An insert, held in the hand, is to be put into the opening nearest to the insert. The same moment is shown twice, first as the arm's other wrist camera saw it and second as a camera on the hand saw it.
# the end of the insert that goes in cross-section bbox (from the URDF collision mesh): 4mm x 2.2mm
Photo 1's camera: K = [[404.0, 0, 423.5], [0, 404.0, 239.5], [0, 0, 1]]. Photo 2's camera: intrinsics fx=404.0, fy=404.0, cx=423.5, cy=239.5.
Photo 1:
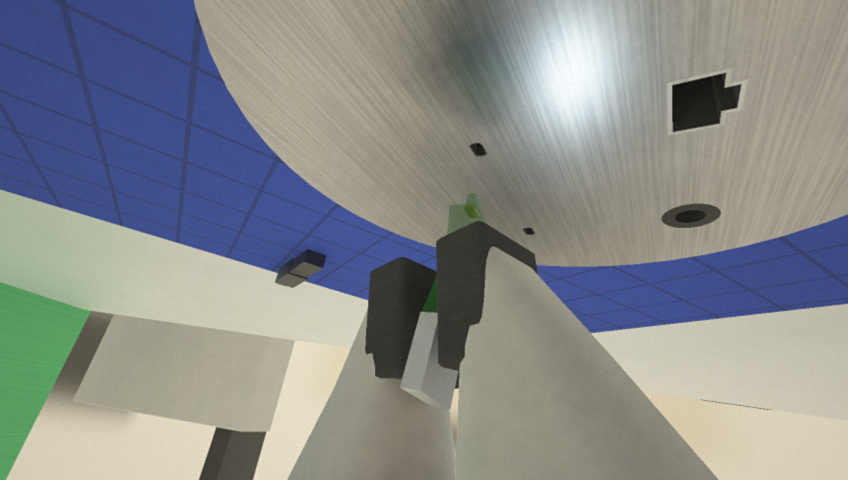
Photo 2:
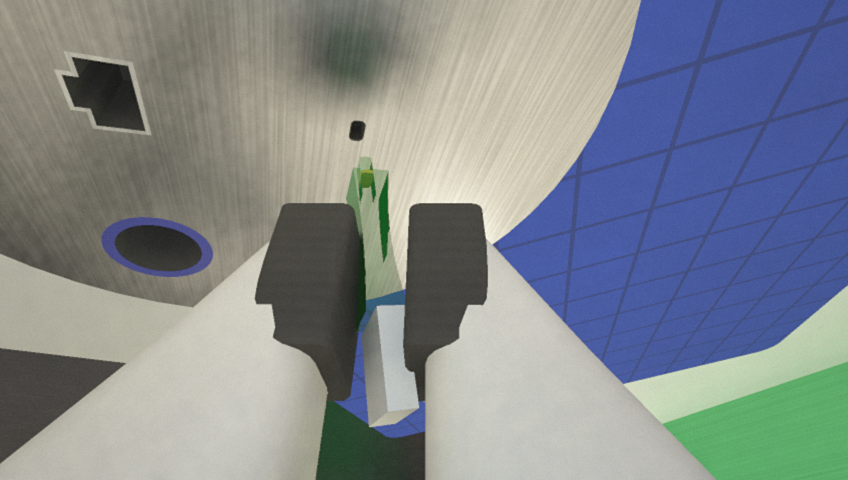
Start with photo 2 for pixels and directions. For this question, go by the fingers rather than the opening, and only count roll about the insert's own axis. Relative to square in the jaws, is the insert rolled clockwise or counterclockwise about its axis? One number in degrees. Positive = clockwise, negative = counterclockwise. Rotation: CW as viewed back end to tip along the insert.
18
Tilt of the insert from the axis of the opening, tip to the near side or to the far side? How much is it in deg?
8 deg to the near side
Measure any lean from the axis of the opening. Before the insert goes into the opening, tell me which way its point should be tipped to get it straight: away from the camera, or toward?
Away
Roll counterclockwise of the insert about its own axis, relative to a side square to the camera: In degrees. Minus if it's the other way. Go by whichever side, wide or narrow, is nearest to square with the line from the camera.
-14
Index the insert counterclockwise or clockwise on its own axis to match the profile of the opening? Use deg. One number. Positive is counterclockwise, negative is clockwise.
0
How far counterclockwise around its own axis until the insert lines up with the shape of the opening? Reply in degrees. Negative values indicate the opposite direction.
0
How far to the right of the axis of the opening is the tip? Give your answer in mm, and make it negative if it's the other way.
0.7
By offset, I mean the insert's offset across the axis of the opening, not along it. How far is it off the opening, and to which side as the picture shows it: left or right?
0.7 mm to the right
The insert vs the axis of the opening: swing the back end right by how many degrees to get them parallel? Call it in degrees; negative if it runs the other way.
0
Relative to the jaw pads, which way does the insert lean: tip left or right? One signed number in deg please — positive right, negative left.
-9
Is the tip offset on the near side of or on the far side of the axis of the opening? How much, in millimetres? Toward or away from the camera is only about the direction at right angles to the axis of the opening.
1.3 mm to the near side
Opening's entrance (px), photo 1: (478, 149)
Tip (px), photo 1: (474, 198)
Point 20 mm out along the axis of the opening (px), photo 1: (468, 230)
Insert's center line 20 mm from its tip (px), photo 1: (454, 282)
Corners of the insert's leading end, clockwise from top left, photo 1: (466, 193), (475, 192), (482, 204), (473, 205)
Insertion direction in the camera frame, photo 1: [0.15, -0.90, 0.41]
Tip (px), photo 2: (364, 164)
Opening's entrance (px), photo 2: (357, 131)
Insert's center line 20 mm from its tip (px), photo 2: (375, 265)
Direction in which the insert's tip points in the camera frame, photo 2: [-0.16, -0.85, 0.50]
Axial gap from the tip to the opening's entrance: 11.6 mm
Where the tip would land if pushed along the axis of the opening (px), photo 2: (360, 124)
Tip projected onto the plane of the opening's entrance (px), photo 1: (479, 154)
